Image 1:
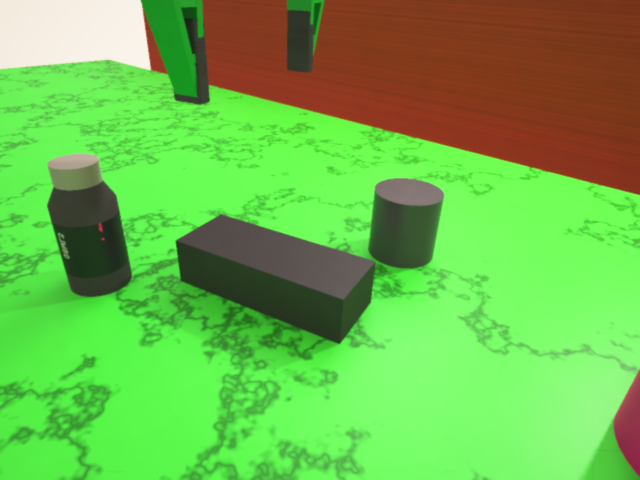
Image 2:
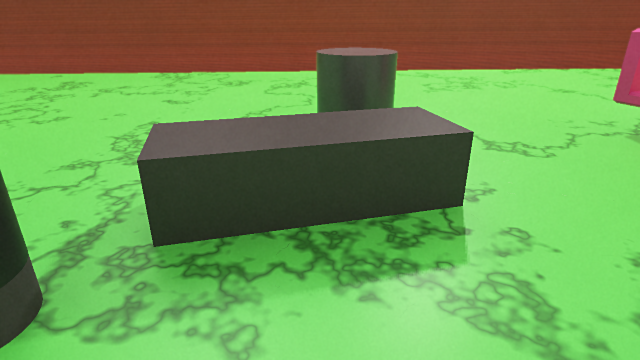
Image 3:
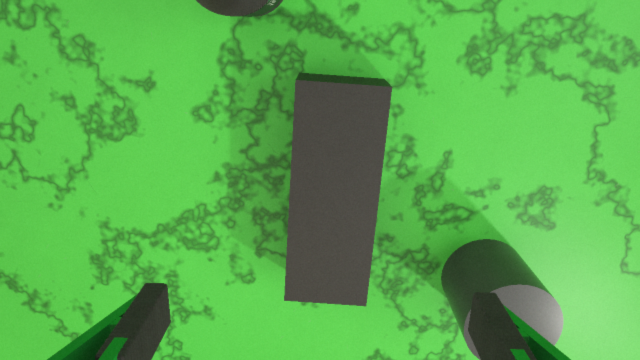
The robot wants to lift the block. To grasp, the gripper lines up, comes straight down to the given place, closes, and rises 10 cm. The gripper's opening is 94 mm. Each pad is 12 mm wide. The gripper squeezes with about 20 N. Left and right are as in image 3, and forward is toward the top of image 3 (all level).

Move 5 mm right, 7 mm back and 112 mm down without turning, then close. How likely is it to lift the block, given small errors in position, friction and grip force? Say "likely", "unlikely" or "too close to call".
likely

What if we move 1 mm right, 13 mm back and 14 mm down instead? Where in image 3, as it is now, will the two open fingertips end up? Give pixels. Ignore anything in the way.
[190, 312] and [459, 320]
